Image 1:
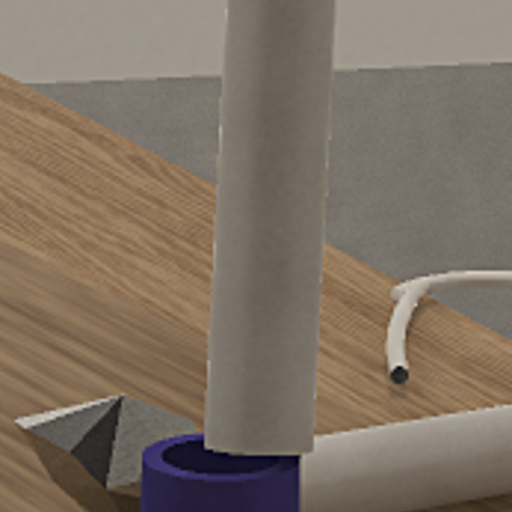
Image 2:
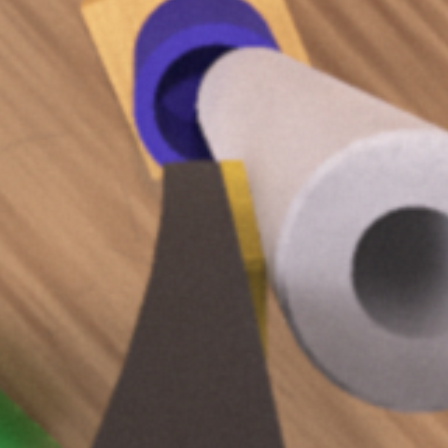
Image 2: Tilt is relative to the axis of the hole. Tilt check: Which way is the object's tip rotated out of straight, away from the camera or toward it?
The tip is rotated 9.6° away from the camera.

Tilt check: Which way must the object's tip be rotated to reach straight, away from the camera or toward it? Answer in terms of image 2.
The tip must be rotated 9.6° toward the camera.

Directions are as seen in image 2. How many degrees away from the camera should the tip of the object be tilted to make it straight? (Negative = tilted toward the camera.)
-9.6°

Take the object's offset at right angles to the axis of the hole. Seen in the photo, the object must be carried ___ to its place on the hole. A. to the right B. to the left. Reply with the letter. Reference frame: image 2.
B

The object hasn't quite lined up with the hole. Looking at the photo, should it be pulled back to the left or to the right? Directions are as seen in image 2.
It should be pulled back to the left.
